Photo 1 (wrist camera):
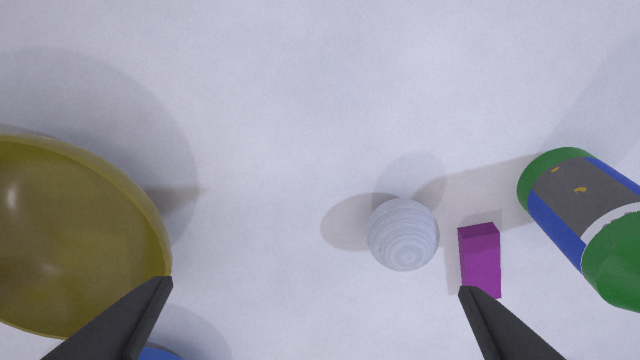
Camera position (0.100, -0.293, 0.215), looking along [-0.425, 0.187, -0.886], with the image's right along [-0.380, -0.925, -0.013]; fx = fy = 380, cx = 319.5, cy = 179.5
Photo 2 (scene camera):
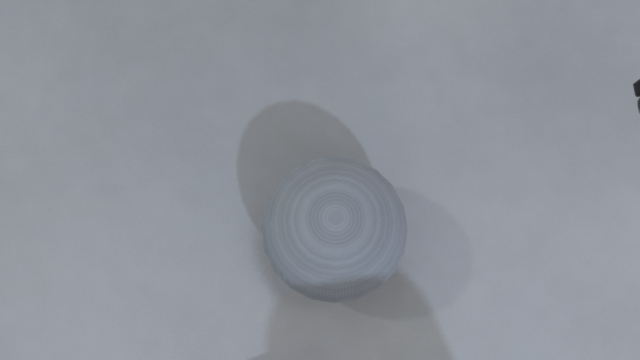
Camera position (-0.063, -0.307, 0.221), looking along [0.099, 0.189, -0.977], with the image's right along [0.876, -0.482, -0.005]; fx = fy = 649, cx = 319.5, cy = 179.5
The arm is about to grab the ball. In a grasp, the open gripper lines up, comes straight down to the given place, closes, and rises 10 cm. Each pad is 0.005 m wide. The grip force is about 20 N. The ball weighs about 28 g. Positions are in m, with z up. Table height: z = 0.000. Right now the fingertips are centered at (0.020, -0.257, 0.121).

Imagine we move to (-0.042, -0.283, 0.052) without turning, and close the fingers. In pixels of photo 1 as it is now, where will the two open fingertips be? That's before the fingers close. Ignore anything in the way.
(320, 258) and (491, 264)

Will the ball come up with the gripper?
No.

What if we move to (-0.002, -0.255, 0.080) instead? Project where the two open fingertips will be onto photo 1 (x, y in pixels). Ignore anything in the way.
(228, 251) and (435, 257)

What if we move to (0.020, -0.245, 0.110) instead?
(155, 267) and (414, 275)
